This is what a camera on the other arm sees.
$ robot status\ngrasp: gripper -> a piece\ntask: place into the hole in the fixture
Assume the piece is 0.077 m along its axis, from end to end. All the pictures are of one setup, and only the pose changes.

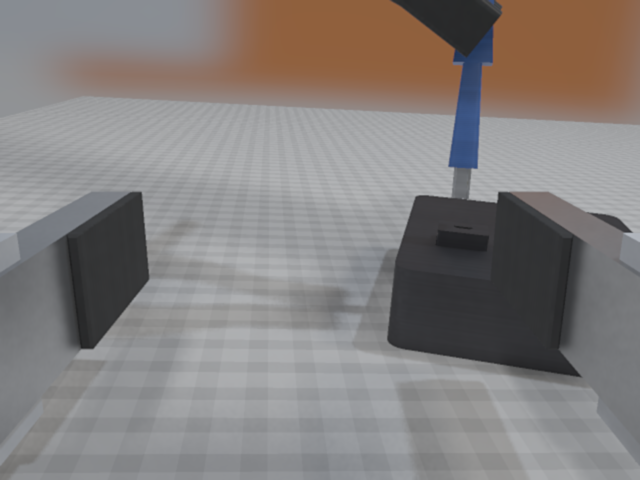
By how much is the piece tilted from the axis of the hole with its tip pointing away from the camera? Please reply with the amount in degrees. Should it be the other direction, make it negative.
-8.9
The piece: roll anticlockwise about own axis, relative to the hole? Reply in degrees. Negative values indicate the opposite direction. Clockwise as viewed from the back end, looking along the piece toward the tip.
-2.2

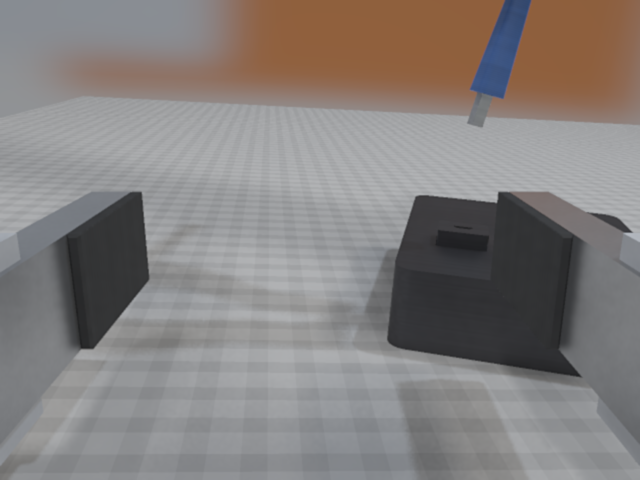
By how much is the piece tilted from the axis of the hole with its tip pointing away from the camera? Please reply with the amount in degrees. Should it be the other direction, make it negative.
-4.9
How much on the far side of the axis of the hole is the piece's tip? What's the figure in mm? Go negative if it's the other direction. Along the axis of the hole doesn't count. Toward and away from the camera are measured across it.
-1.2
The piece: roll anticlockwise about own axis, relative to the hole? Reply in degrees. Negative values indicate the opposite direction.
27.4

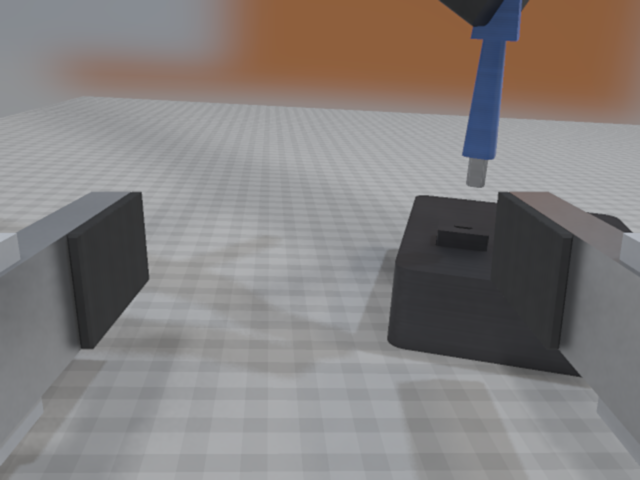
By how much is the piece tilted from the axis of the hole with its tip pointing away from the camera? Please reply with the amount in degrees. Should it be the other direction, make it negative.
7.6
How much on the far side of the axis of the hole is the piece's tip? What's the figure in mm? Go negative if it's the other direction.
-10.4
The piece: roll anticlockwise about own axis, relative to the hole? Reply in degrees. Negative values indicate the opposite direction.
-9.8

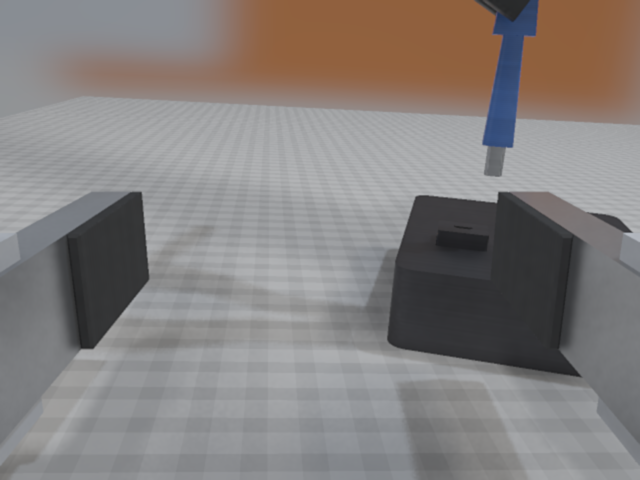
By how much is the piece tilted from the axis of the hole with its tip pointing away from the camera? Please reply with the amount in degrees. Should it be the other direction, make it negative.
0.1
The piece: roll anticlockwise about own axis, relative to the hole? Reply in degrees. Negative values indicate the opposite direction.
0.0

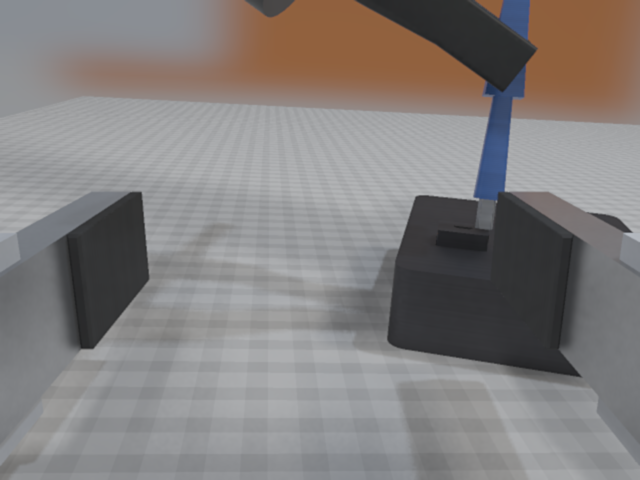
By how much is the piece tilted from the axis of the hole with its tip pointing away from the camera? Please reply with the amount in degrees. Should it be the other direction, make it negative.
-9.8
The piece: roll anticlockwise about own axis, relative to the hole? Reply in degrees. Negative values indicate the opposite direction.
4.5

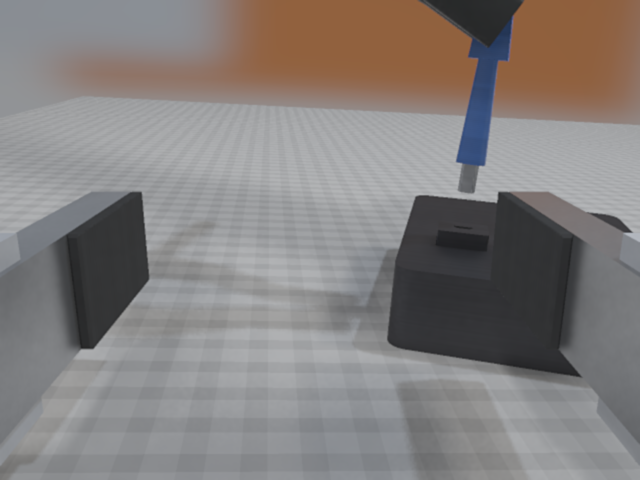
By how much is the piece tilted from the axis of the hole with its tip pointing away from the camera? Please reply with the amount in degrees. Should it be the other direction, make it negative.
-1.7
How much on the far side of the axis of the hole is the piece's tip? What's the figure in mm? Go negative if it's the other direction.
4.0
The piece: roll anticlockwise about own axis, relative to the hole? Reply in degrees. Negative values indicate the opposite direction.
-7.4

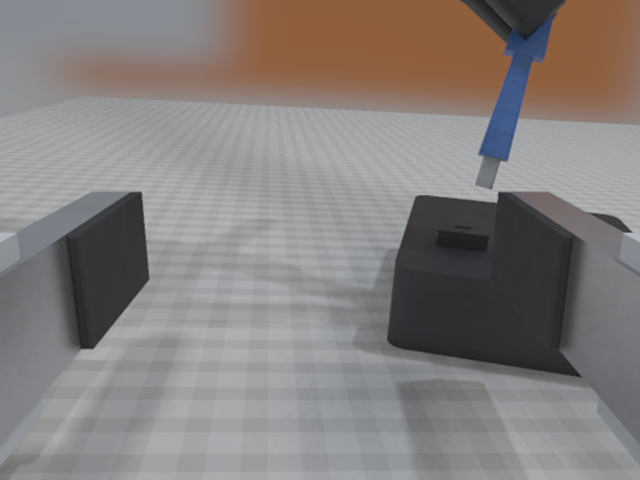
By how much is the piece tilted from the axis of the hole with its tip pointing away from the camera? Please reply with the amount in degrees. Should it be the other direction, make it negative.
-14.2
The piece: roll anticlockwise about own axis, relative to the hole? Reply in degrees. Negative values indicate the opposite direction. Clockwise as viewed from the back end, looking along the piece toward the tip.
0.0

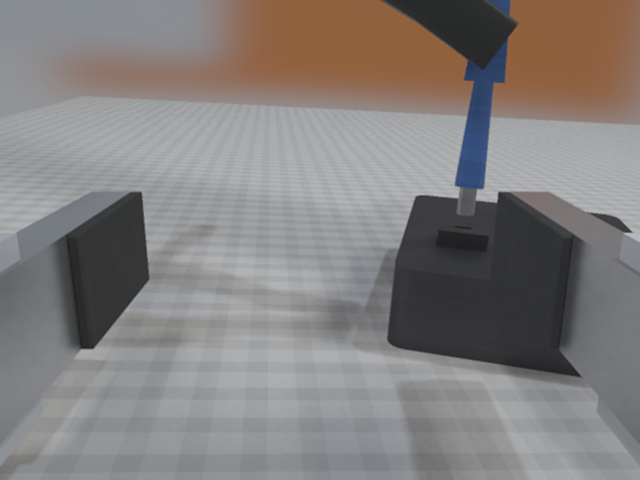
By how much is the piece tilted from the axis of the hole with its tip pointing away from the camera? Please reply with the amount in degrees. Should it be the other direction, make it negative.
0.0
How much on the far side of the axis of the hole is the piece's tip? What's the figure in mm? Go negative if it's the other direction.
0.0
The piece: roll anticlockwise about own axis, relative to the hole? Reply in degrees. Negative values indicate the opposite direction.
0.0
